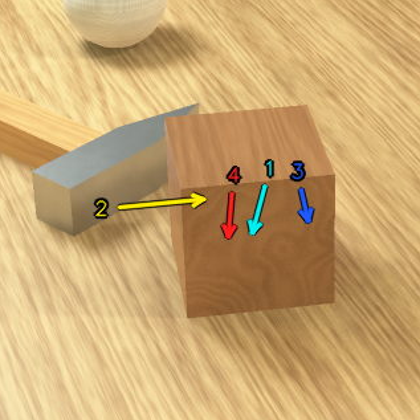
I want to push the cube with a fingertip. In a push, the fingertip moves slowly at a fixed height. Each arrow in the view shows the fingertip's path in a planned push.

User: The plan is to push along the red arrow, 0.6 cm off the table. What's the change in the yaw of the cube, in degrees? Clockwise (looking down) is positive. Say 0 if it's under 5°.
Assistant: -8
